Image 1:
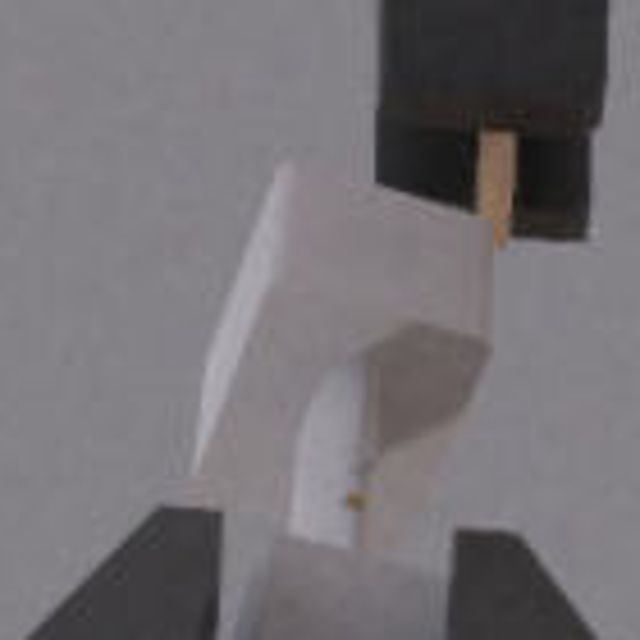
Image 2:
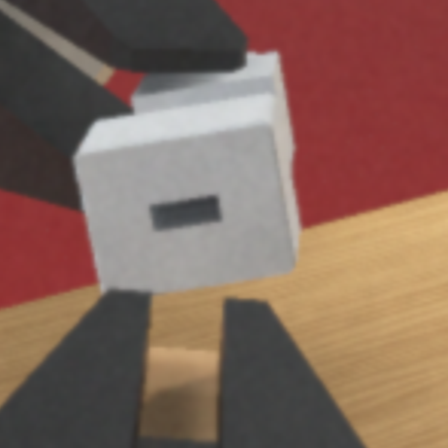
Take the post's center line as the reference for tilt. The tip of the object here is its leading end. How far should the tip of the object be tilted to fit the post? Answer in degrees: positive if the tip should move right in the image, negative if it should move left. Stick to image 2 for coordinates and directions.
+3°

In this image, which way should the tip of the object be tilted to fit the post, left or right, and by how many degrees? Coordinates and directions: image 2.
Right, 3 degrees

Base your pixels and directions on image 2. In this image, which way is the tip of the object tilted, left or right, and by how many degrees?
Left, 3 degrees

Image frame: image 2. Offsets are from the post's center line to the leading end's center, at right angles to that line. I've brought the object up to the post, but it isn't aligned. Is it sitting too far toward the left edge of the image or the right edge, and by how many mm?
The left edge, 0.7 mm

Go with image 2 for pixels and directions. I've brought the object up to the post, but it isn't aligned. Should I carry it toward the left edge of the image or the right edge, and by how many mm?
The right edge, 0.7 mm

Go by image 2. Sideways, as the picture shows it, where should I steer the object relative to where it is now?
Further right

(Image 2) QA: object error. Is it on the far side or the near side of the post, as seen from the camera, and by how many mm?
Near side, 8.9 mm

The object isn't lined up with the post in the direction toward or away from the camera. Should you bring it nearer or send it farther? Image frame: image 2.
Farther
